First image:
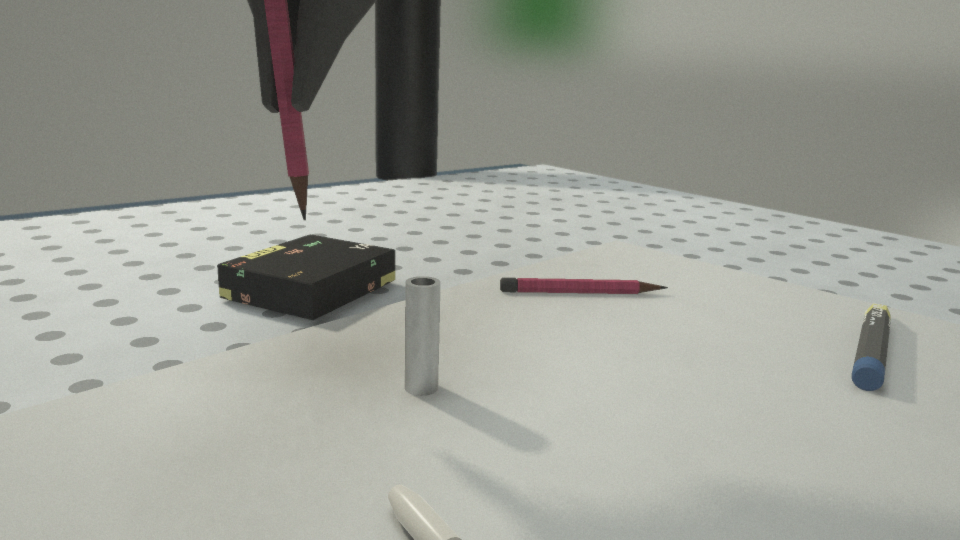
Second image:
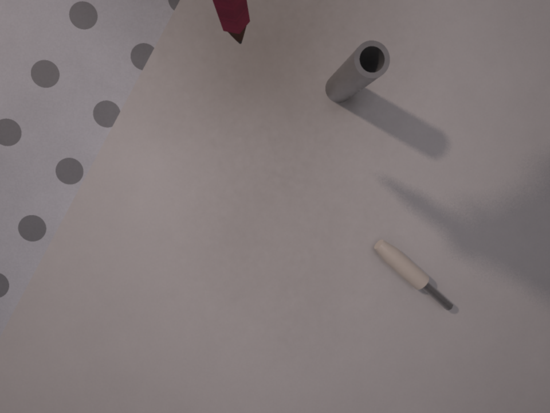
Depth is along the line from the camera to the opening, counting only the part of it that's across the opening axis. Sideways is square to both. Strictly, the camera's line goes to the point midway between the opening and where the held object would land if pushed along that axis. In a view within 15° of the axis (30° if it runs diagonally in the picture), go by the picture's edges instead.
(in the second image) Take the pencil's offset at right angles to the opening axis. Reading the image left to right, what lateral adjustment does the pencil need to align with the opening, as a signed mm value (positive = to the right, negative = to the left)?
+35.2 mm
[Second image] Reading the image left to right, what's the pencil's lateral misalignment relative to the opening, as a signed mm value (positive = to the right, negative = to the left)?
-35.2 mm
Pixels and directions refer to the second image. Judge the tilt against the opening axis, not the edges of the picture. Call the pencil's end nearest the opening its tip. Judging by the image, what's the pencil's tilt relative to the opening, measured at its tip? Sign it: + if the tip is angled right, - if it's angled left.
5°
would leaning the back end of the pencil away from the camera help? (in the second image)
yes
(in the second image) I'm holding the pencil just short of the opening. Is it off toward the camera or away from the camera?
It's off toward the camera.
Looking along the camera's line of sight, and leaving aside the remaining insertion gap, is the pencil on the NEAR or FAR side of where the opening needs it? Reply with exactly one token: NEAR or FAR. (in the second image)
NEAR
